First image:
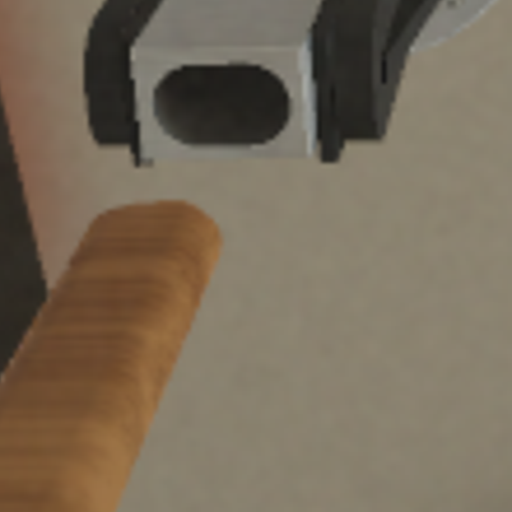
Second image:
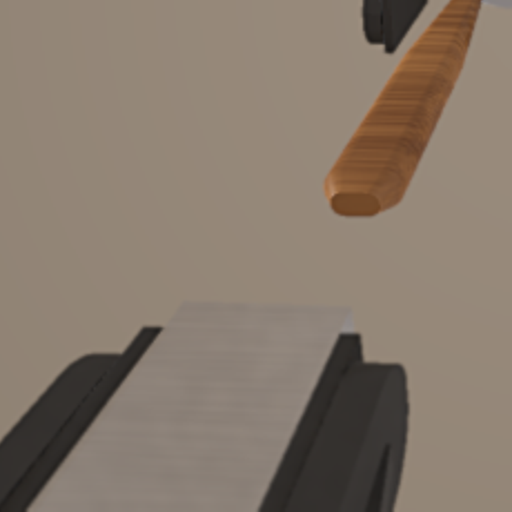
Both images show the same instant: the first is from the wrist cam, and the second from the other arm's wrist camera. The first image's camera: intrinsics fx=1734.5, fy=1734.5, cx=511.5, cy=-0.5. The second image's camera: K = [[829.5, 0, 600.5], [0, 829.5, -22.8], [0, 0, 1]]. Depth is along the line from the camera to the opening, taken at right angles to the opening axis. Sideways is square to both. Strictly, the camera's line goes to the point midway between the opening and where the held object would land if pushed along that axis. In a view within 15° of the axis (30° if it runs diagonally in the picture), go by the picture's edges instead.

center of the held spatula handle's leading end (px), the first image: [164, 221]
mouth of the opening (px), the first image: [221, 105]
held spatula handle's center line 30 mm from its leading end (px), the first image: [76, 400]
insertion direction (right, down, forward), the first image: [0.03, -0.32, 0.95]
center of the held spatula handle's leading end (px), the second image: [355, 204]
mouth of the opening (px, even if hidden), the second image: [275, 349]
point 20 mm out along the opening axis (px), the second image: [337, 237]
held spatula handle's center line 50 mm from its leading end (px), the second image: [434, 60]
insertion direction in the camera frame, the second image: [-0.03, 0.32, -0.95]
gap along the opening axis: 27.6 mm
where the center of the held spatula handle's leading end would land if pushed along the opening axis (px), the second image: [275, 349]
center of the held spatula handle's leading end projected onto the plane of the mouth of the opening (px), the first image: [221, 105]
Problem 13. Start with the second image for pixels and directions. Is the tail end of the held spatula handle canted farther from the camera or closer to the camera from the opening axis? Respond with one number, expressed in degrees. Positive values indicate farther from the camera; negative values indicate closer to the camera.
0
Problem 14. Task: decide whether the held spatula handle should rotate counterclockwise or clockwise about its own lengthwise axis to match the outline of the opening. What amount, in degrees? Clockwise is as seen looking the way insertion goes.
0°
